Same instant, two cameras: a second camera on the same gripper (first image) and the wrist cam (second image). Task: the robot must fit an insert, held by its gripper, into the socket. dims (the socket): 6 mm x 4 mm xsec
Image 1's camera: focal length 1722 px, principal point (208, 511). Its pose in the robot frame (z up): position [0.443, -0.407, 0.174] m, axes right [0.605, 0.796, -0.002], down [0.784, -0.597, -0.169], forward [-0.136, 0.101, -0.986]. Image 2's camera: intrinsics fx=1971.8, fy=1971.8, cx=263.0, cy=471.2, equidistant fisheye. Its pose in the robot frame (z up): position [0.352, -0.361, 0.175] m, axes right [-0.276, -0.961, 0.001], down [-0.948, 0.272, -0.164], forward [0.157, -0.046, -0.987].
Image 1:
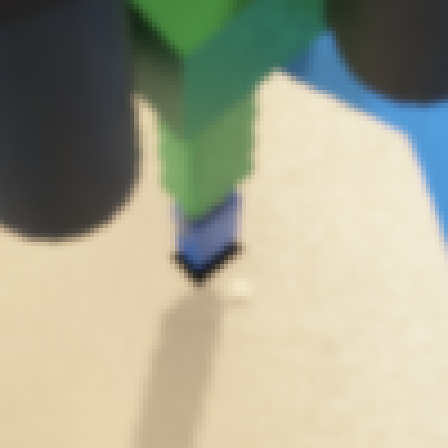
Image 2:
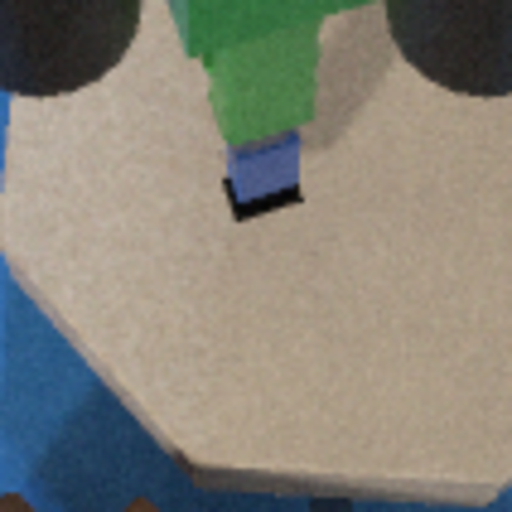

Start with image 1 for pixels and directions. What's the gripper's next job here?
It's lined up and straight, so guide it straight in.
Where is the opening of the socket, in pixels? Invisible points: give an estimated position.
(207, 253)
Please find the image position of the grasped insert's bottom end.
(207, 240)
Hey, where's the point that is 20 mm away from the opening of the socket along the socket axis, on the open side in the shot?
(206, 179)
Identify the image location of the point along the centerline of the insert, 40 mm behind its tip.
(206, 61)
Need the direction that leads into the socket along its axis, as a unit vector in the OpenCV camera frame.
[0.00, 0.17, 0.99]
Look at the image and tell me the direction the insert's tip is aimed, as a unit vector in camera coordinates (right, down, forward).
[0.00, 0.17, 0.99]
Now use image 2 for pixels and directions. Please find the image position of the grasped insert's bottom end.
(262, 176)
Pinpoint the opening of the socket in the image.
(262, 189)
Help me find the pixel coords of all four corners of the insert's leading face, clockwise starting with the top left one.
(226, 168), (285, 149), (298, 184), (239, 203)
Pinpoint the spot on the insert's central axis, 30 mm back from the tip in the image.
(262, 42)
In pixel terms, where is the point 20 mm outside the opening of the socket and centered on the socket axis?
(262, 110)
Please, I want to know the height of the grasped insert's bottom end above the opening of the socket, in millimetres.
3.8 mm
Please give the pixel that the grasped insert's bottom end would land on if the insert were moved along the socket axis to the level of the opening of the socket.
(262, 190)
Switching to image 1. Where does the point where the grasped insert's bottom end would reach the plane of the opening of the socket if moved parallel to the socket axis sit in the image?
(207, 252)
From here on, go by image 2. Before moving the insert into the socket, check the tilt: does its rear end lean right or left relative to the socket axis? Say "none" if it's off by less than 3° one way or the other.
none
